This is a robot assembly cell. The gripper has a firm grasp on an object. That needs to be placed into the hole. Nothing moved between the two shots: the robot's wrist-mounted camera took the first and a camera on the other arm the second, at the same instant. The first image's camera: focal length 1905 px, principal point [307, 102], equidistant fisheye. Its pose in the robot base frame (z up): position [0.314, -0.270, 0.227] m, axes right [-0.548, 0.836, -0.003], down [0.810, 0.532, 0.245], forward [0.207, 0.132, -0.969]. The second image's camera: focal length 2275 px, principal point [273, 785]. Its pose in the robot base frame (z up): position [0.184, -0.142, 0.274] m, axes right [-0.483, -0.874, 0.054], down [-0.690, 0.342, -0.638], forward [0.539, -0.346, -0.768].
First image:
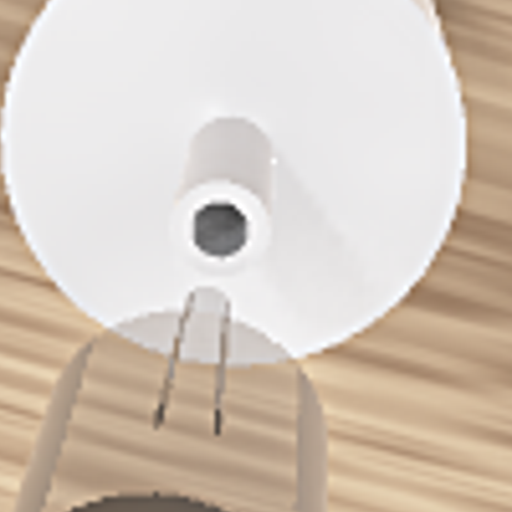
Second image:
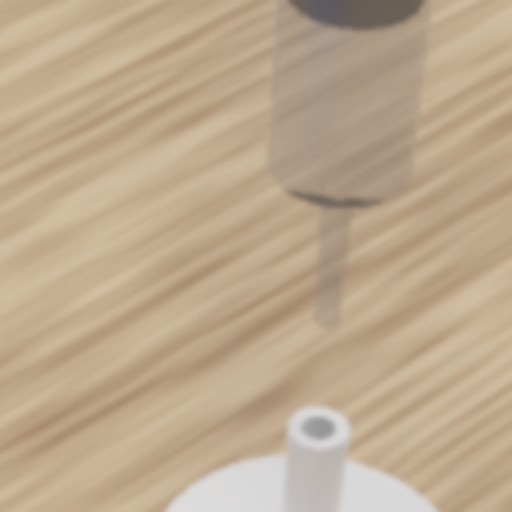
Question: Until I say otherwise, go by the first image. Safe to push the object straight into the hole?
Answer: Yes. It's lined up and straight, so guide it straight in.
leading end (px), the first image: [207, 308]
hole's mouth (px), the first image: [220, 229]
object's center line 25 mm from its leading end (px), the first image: [179, 481]
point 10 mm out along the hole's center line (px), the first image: [212, 276]
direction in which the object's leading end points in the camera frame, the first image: [0.01, -0.25, 0.97]
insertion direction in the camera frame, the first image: [0.00, -0.25, 0.97]
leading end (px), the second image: [327, 320]
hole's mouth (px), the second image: [318, 427]
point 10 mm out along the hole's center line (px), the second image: [324, 360]
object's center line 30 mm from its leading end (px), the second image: [347, 83]
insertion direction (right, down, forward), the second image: [-0.05, 0.64, 0.77]
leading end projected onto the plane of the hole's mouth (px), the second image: [317, 426]
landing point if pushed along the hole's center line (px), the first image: [218, 232]
